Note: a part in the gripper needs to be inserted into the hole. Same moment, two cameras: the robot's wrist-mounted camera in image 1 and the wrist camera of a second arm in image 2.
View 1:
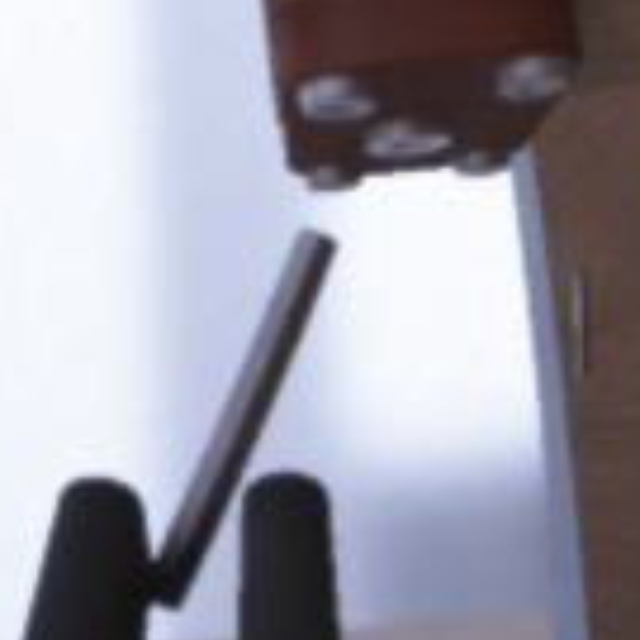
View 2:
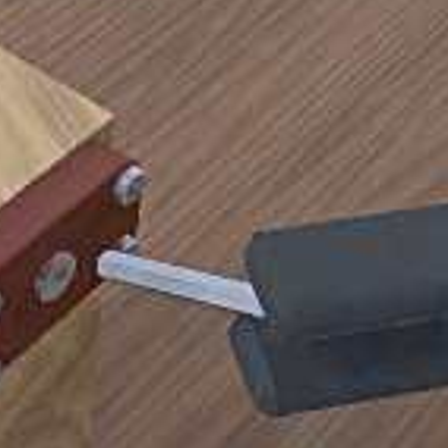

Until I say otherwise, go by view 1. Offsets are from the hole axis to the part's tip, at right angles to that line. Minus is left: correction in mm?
9.7 mm

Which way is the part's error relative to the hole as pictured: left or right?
Left

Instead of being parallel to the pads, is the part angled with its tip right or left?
right

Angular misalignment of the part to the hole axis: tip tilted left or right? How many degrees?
25 deg right

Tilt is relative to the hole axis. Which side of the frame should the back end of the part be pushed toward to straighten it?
Right

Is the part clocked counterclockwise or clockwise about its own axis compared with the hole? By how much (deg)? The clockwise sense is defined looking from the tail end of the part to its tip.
Can't tell exactly from this view: somewhere between 4 deg clockwise and 24 deg counterclockwise. A closer look or another angle would help.

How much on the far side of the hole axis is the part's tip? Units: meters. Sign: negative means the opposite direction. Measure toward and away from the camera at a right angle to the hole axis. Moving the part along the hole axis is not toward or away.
-0.0013

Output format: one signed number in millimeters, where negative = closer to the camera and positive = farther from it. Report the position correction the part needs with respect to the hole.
1.3
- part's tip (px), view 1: (320, 234)
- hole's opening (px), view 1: (408, 145)
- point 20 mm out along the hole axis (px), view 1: (427, 332)
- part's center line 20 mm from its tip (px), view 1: (245, 414)
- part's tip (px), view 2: (105, 264)
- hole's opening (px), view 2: (58, 278)
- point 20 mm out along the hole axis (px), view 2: (152, 341)
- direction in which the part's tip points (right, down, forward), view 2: [-0.72, -0.17, 0.67]
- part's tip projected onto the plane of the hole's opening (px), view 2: (63, 237)
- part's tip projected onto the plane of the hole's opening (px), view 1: (314, 152)
